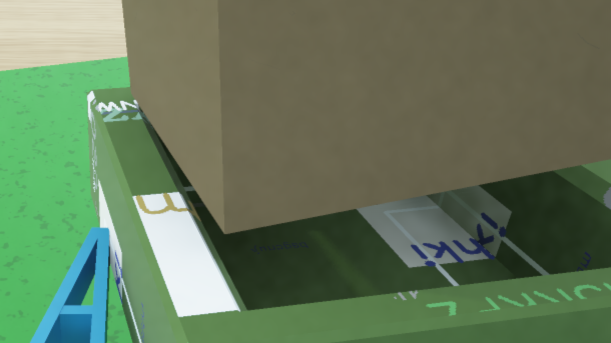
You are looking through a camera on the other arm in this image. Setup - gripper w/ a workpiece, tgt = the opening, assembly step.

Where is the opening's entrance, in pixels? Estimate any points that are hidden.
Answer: (371, 164)
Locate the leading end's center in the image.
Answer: (337, 118)
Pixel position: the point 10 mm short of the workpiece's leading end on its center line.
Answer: (341, 52)
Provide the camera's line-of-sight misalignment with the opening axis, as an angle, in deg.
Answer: 65
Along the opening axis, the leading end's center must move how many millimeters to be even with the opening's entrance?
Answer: 4.8 mm
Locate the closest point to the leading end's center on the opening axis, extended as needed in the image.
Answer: (378, 134)
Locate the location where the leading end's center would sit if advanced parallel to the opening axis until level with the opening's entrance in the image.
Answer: (332, 147)
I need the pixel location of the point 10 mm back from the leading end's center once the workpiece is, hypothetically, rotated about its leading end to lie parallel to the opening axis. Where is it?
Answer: (349, 52)
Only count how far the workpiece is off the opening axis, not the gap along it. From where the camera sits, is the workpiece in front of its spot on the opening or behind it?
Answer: behind
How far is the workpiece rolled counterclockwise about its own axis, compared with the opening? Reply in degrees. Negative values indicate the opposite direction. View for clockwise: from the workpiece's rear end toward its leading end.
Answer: +1
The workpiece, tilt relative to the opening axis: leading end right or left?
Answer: Right
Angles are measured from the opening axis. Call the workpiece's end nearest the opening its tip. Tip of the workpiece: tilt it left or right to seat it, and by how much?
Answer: Left by 6°
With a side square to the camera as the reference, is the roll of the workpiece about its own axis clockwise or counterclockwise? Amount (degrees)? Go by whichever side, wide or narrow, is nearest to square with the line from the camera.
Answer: 27° counterclockwise
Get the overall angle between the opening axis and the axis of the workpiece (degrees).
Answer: 6
